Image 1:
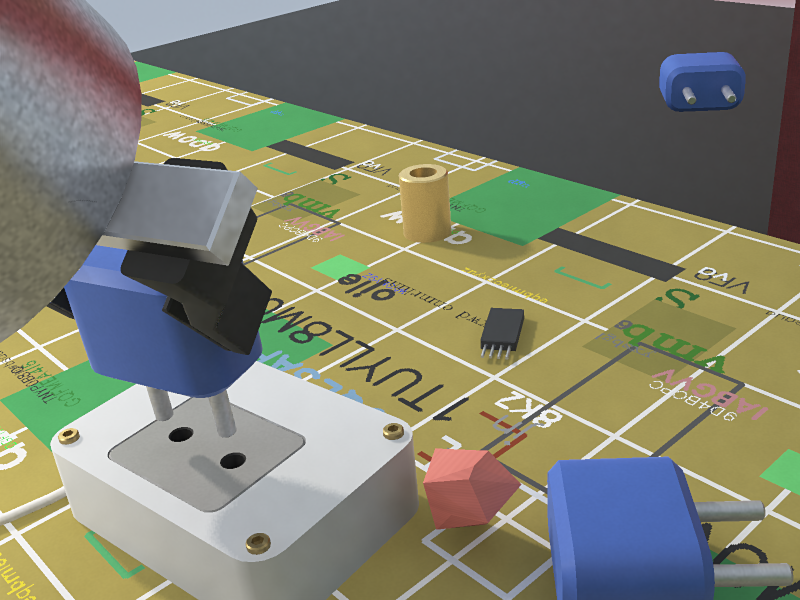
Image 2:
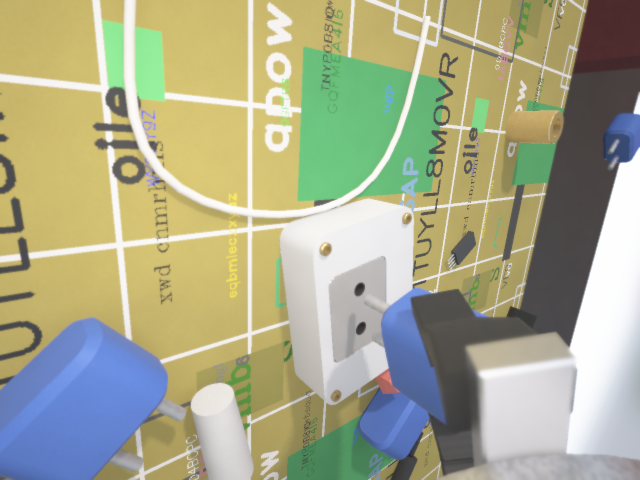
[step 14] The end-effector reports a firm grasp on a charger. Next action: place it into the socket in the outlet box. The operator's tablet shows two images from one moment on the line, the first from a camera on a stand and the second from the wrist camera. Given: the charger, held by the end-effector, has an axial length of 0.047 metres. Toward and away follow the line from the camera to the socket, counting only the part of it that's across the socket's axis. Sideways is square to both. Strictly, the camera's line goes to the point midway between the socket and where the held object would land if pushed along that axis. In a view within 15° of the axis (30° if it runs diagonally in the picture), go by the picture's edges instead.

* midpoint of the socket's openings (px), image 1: (206, 447)
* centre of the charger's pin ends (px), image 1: (195, 424)
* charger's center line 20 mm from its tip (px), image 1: (175, 354)
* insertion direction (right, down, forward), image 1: [0.08, 0.87, 0.48]
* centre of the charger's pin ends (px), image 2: (371, 318)
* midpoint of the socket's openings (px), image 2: (360, 309)
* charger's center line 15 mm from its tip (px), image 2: (399, 334)
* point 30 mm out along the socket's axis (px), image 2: (419, 341)
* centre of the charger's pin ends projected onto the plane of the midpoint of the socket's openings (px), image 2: (357, 310)
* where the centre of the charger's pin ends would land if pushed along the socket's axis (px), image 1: (201, 450)
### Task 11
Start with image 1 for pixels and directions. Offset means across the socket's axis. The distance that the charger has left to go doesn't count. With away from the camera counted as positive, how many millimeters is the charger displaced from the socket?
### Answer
-0.9 mm
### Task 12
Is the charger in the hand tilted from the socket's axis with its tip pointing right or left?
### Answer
right
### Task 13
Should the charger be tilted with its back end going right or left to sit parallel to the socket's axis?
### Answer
right
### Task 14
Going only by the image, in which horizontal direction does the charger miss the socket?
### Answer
Leftward
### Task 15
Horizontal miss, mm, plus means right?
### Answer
-1.3 mm
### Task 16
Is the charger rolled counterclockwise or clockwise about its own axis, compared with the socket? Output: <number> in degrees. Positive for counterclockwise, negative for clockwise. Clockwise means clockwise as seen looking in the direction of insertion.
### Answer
11
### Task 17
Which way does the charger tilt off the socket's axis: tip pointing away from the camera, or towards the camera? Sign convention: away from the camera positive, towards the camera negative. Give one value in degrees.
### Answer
0
